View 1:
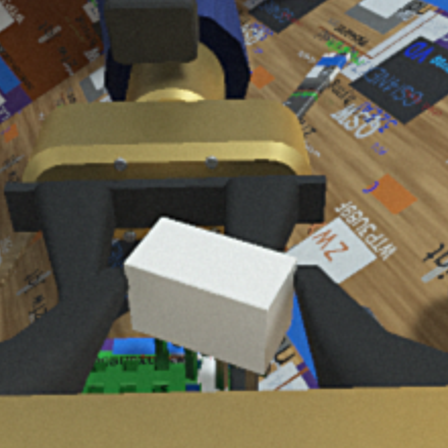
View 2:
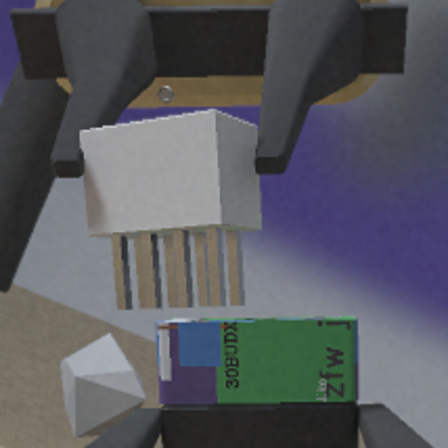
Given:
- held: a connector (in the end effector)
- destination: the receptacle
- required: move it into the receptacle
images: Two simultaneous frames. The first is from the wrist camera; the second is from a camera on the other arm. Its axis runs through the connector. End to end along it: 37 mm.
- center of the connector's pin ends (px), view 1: [213, 369]
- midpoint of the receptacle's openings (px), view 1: [145, 376]
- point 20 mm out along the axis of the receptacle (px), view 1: [136, 323]
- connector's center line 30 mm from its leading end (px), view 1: [211, 284]
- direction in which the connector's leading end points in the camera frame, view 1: [-0.03, 0.71, 0.70]
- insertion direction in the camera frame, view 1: [-0.01, 0.71, 0.70]
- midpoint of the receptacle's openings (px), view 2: [260, 319]
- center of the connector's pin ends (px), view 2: [180, 307]
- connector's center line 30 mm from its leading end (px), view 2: [170, 164]
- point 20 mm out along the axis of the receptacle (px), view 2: [257, 224]
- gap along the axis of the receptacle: 3 mm
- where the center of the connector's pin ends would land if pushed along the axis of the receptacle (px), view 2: [181, 320]
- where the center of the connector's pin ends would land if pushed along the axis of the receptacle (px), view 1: [214, 376]

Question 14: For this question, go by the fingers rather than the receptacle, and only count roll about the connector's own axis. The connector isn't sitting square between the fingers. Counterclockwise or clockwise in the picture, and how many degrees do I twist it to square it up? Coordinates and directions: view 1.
Counterclockwise, 25°

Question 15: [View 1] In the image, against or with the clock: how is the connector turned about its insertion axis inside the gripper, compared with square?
with the clock

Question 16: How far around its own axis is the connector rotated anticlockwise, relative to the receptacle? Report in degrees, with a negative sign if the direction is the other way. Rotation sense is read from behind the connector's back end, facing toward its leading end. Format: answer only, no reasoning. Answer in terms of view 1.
-25

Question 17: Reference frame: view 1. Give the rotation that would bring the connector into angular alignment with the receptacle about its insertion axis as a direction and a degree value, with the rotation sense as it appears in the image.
anticlockwise 25 deg

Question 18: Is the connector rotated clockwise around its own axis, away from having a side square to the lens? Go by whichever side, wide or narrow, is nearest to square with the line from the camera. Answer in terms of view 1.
yes
